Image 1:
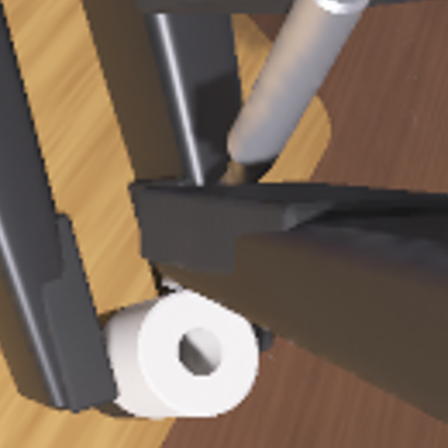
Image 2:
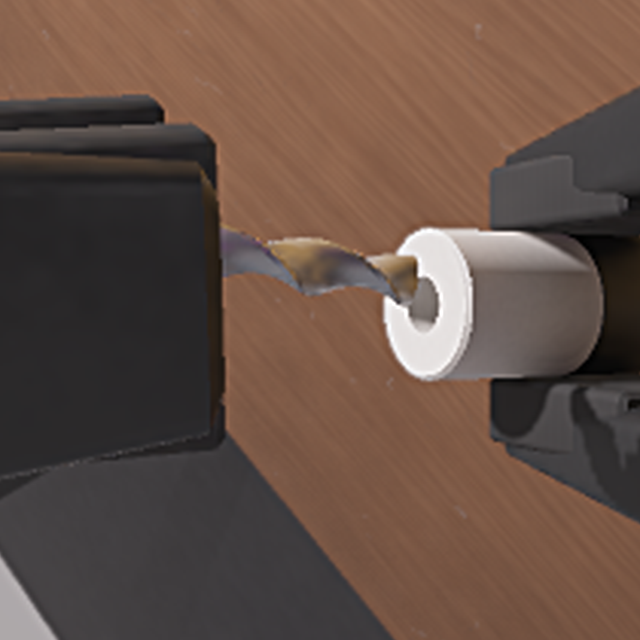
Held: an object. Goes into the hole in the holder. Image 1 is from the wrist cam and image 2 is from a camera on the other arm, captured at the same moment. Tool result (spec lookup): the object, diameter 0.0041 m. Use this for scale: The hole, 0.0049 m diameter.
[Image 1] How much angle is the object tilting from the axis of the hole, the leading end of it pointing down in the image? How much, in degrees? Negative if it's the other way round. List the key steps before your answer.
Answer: Leading end at [182, 278]
30 mm back along its center line: [257, 139]
If it were straight, that would be at [331, 233]
The difference has a component of 109.0 px up in the image
At about 13.13 px/mm, that's 109.0 / 13.13 = 8.3 mm
Its tail end leans asin(8.3 / 30) = 16° that way, so its leading end points down in the image
=> 16
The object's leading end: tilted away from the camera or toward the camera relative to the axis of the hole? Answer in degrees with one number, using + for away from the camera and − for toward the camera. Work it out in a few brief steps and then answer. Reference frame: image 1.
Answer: Leading end at [182, 278]
30 mm back along its center line: [257, 139]
If it were straight, that would be at [331, 233]
The difference has a component of 36.7 px toward the camera
At about 12.12 px/mm, that's 36.7 / 12.12 = 3.0 mm
Its tail end leans asin(3.0 / 30) = 6° that way, so its leading end points away from the camera
=> 6
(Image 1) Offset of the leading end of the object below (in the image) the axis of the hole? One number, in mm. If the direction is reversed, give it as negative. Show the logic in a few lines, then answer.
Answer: Leading end at [182, 278], hole at [200, 351]
Gap along the axis ≈ 6.4 mm
Pushed straight in, it lands at [159, 285]
Its miss has a component of 73.7 px up in the image
Scale that way ≈ 9.99 px/mm
Offset = 73.7 / 9.99 = 7.4 mm
=> -7.4
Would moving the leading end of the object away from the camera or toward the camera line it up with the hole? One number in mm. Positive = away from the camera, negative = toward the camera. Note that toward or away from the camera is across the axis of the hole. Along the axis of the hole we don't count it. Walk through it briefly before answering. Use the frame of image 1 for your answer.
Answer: Image 1: leading end at [182, 278], hole at [200, 351]
Image 2: leading end at [409, 281], hole at [423, 304]
Let g be the gap along the axis, d the offset away from image 1's camera, and s the offset downward in image 1
s ≈ -7.4 mm
In image 1 it looks -0.2 mm out along the axis: 0.38 g + 0.92 d + 0.06 s = -0.2
In image 2 it looks 1.1 mm out along the axis: 0.83 g + 0.05 d + 0.56 s = 1.1
Solving: g = 6.5 mm, d = -2.4 mm
=> 2.4
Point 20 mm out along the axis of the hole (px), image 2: [207, 304]
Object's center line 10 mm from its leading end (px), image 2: [318, 268]
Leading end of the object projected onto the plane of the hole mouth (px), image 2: [477, 282]
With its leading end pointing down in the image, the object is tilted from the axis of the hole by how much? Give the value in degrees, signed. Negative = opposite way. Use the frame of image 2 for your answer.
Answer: 5
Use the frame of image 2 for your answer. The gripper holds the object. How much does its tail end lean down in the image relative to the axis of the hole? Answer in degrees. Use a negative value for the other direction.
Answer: -5
